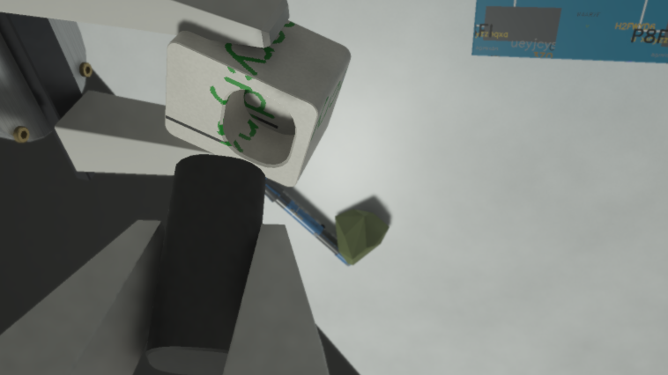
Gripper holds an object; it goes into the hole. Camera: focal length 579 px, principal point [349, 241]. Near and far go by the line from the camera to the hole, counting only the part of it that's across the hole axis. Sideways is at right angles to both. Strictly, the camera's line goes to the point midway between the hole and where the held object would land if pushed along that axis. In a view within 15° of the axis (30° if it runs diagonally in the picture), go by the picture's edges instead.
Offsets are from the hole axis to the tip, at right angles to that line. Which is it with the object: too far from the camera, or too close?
Too close to the camera, 11.5 mm.
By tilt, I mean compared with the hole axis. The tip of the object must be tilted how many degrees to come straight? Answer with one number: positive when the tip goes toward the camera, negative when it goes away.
-5°
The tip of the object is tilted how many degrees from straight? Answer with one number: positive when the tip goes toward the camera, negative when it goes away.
+5°
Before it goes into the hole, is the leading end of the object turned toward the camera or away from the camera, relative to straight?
toward
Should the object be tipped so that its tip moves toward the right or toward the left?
Its tip should move toward the right.
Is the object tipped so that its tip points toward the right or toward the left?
Its tip points toward the left.
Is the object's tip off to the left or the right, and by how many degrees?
The left, 23°
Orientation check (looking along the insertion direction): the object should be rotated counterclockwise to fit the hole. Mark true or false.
False
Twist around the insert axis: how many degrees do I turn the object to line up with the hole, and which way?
2°, clockwise
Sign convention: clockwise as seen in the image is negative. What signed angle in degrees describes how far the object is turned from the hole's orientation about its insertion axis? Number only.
2
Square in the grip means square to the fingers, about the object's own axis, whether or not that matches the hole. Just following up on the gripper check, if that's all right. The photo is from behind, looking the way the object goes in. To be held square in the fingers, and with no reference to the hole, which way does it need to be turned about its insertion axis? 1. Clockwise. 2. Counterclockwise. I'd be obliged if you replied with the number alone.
2
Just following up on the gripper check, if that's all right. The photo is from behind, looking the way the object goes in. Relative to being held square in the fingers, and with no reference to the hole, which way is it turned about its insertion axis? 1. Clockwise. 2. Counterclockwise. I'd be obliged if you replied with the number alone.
1
